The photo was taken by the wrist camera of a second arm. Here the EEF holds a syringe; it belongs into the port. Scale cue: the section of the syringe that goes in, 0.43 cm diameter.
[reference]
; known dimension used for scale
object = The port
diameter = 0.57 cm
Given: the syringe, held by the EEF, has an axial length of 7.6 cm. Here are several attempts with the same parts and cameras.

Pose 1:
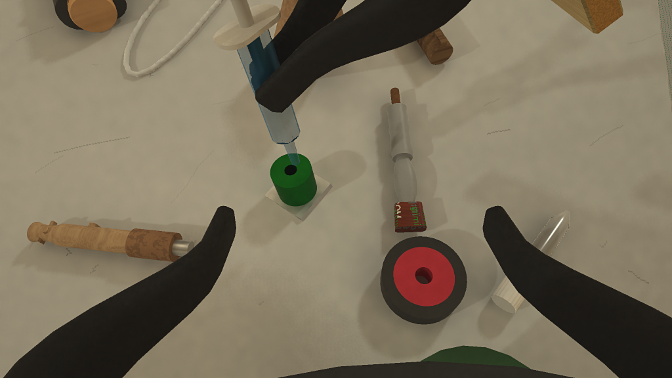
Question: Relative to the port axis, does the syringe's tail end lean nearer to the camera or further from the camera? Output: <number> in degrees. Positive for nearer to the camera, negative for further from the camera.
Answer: -7

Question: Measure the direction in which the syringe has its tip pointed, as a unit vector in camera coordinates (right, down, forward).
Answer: [0.16, 0.61, 0.77]

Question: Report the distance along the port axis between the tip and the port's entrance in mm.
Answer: 13.3 mm

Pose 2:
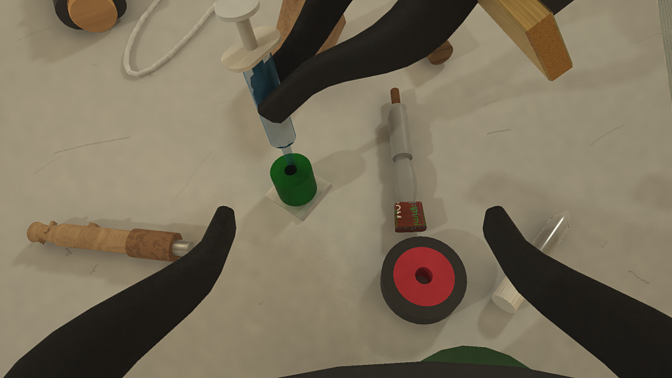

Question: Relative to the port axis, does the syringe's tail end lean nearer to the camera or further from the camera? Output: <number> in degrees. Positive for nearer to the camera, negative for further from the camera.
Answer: -2

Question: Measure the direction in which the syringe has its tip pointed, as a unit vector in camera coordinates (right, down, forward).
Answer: [0.12, 0.56, 0.82]

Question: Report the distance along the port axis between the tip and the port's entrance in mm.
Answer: 0.8 mm

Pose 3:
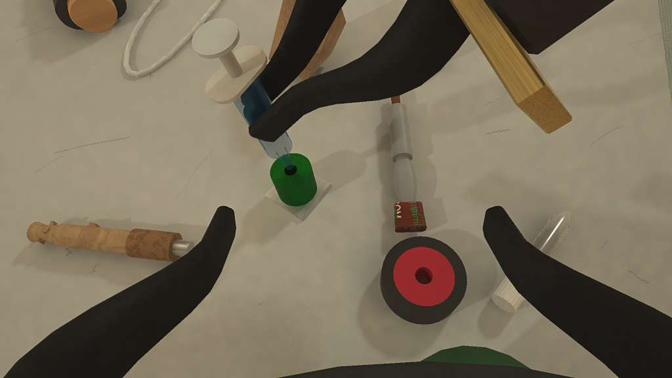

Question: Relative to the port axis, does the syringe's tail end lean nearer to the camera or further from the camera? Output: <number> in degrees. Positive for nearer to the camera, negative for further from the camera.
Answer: 5

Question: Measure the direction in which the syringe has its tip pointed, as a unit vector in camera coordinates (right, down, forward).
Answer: [0.18, 0.42, 0.89]

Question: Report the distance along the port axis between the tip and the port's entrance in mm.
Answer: 2.1 mm

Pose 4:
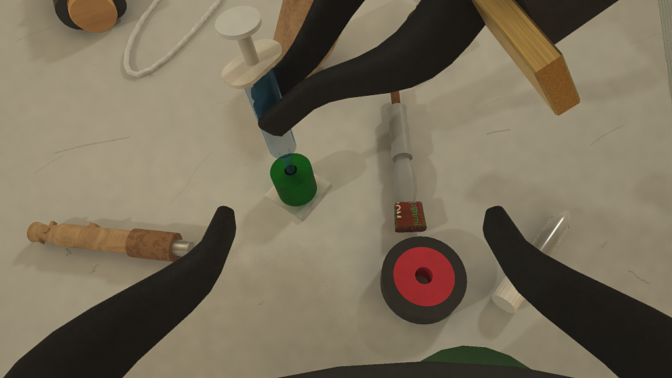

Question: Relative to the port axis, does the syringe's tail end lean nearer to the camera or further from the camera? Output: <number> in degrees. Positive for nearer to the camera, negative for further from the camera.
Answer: 0

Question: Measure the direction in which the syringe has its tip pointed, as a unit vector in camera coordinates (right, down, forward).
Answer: [0.11, 0.53, 0.84]

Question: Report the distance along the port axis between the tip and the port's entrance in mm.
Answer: 0.2 mm

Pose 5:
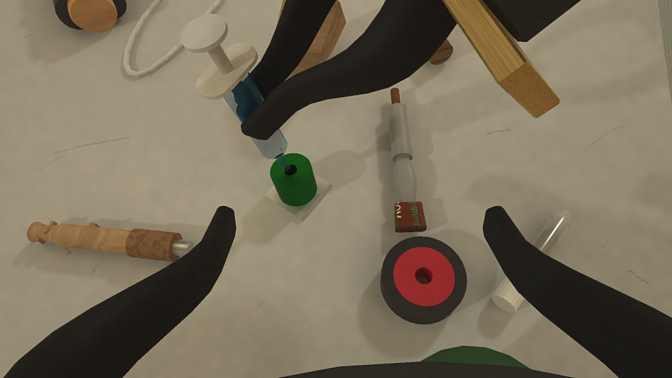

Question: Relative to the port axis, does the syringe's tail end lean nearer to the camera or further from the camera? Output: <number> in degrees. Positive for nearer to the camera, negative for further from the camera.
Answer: 2

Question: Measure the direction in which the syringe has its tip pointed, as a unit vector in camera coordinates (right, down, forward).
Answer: [0.20, 0.45, 0.87]

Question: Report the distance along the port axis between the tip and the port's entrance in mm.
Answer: 2.7 mm

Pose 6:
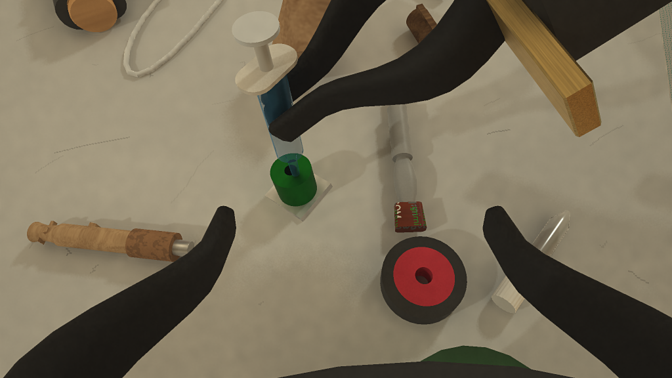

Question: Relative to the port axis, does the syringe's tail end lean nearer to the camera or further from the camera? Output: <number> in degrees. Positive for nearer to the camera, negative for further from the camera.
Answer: 2

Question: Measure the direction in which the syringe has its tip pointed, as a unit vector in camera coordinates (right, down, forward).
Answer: [0.07, 0.51, 0.86]

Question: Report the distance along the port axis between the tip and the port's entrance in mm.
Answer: 0.2 mm

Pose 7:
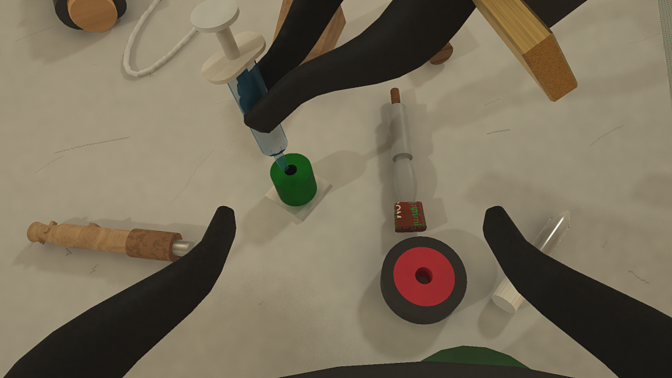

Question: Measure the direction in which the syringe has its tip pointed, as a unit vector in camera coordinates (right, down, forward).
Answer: [0.15, 0.52, 0.84]

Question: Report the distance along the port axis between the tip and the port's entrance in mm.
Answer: 5.6 mm

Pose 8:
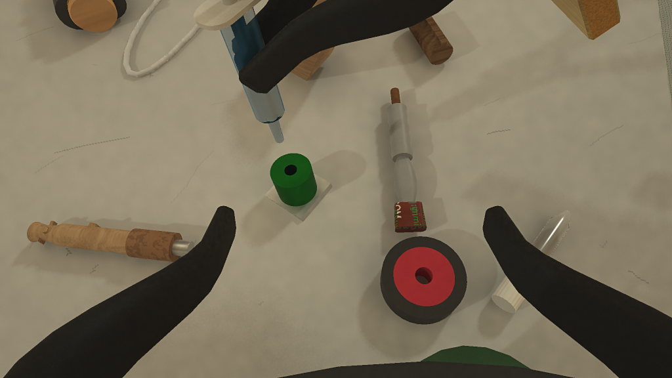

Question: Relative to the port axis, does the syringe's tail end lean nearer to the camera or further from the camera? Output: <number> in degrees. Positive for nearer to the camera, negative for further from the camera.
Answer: 0

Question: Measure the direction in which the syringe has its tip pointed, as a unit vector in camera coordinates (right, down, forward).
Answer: [0.11, 0.53, 0.84]

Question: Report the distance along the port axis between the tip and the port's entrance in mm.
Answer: 21.3 mm
